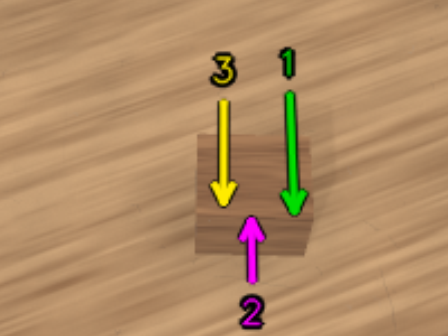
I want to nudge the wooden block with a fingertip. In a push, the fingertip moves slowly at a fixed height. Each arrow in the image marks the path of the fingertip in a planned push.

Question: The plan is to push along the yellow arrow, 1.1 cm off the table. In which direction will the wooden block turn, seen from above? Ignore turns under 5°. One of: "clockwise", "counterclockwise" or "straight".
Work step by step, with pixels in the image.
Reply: The push goes from [223, 102] to [223, 202].
In the image, it goes mostly down.
The center of mass is at [251, 195]. Projected to the push's height, it's at [250, 204].
The push's line passes left of the center of mass.
Pushing down, left of the center of mass, turns it counterclockwise.
Answer: counterclockwise
